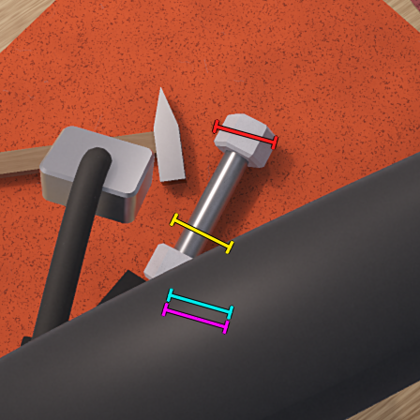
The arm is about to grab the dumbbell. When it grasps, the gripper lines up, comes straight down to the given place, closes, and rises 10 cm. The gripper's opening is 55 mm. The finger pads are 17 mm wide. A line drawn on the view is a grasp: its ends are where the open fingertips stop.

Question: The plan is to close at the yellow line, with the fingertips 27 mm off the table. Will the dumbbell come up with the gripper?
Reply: No.
